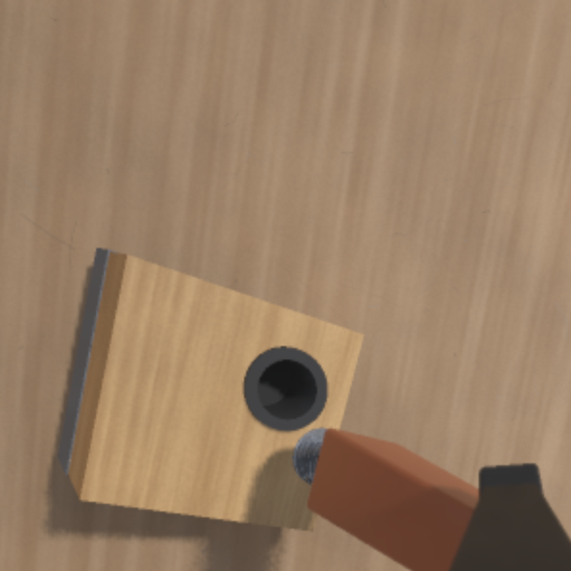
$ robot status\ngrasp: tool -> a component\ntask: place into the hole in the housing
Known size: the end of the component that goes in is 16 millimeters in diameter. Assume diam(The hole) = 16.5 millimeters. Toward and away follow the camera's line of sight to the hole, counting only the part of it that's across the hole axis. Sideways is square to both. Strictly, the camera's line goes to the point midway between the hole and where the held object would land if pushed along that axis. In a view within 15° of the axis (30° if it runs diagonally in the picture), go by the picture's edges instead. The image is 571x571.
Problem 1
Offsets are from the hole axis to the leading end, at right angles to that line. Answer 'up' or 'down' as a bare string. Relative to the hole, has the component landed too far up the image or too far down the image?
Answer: down

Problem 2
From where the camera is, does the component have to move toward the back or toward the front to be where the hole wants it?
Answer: front

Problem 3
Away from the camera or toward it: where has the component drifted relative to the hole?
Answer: Away from it
